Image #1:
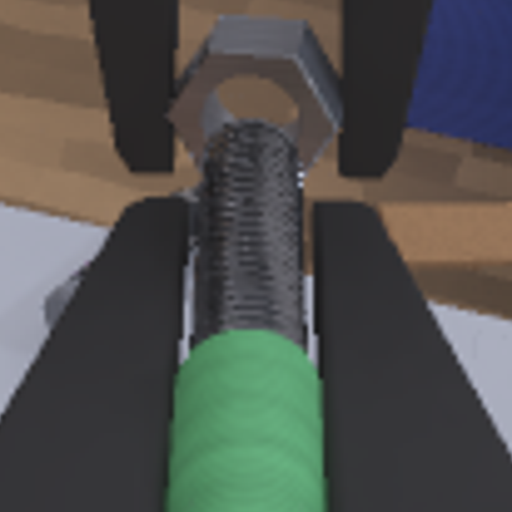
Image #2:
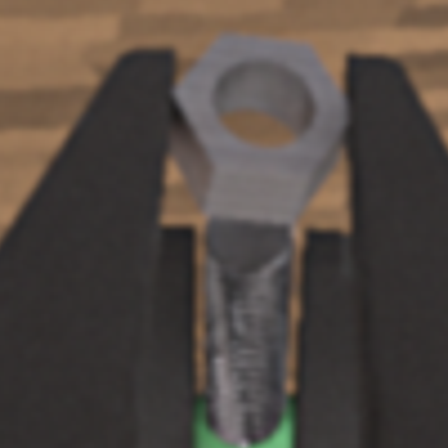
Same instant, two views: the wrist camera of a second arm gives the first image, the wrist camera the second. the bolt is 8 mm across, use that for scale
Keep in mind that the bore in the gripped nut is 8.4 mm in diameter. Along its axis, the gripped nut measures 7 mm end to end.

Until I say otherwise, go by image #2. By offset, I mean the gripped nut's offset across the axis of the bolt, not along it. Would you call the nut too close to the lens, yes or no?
No
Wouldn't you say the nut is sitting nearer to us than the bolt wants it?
No
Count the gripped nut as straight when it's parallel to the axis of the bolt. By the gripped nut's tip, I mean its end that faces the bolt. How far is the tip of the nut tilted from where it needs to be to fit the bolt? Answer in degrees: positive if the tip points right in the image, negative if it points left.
-8.3°
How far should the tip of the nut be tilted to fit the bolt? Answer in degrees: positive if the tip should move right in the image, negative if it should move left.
+8.3°
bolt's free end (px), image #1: (251, 160)
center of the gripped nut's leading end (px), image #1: (250, 121)
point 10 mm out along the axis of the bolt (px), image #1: (252, 100)
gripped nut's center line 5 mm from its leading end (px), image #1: (259, 94)
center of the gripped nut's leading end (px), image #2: (250, 153)
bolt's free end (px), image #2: (249, 230)
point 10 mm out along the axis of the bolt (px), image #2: (251, 159)
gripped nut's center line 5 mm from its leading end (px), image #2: (260, 116)
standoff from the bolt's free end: 9 mm
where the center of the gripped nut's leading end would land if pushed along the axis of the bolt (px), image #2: (248, 216)
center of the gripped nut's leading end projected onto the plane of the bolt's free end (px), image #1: (249, 176)
